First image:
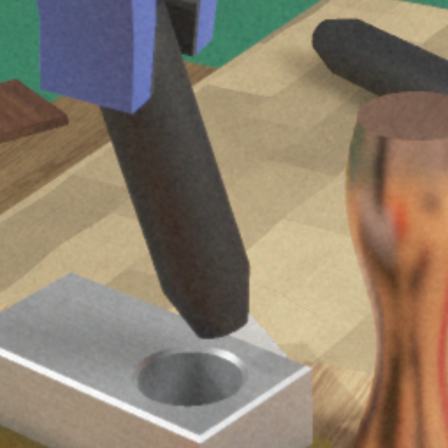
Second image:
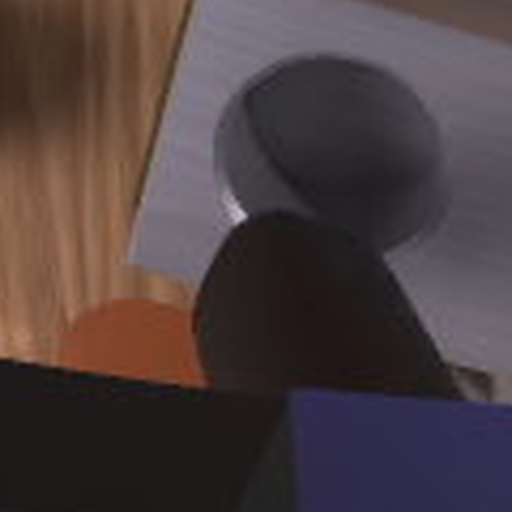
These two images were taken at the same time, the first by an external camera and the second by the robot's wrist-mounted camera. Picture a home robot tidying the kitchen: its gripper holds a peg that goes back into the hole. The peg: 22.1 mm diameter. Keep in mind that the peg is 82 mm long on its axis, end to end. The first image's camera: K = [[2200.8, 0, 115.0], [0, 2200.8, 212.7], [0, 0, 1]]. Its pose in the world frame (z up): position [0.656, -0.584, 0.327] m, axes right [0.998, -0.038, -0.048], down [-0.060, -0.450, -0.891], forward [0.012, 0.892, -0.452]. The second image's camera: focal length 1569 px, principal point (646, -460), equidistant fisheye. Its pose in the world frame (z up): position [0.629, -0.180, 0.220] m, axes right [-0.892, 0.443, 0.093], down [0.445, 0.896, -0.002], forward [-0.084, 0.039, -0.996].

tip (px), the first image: (222, 326)
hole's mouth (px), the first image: (189, 375)
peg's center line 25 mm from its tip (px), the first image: (191, 233)
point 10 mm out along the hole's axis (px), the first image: (188, 339)
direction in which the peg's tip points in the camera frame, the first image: [0.31, 0.90, 0.31]
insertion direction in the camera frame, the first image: [0.05, 0.89, 0.45]
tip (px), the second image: (276, 263)
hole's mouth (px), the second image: (333, 166)
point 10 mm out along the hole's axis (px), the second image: (324, 200)
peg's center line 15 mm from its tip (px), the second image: (301, 326)
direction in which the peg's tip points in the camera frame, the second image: [-0.38, -0.01, 0.92]
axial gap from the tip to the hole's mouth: 11 mm
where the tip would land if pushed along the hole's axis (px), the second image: (288, 224)
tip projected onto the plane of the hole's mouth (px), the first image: (223, 364)

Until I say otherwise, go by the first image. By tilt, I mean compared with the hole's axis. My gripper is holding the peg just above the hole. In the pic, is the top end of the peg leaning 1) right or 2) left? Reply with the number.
2

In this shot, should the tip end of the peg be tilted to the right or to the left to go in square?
It should be tilted to the left.

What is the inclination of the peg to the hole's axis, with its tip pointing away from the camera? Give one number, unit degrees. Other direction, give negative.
-7

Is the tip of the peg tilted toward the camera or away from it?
toward

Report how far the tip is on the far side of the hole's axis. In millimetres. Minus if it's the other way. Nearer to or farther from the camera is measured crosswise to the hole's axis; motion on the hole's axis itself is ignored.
+5

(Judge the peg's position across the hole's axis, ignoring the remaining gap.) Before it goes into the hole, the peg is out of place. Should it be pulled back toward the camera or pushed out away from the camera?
Pulled back

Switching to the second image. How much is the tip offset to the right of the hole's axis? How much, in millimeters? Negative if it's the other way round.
-3

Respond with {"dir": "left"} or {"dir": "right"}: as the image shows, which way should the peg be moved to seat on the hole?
{"dir": "right"}
